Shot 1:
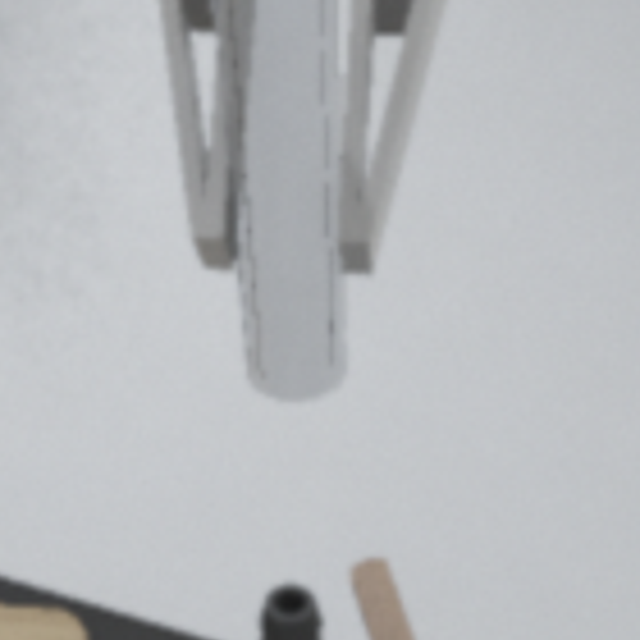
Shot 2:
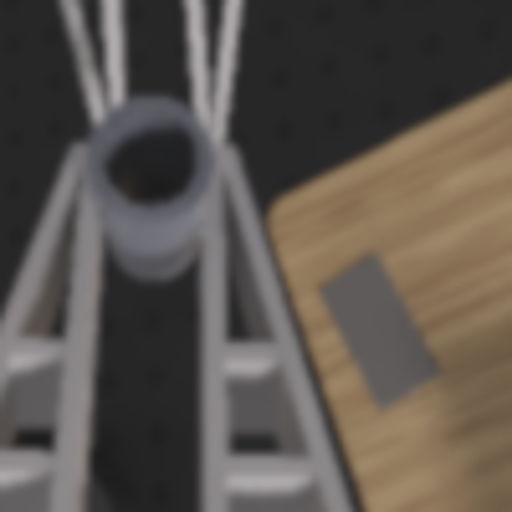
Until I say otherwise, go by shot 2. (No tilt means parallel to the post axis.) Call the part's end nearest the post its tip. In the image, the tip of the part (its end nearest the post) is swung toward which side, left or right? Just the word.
left

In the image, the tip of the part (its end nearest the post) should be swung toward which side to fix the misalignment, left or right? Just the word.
right

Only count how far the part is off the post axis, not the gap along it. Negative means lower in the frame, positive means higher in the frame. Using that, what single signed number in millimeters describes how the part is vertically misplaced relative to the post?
-12.0 mm

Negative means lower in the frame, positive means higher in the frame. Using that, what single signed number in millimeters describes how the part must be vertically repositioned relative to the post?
+12.0 mm

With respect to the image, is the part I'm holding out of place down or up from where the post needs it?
down
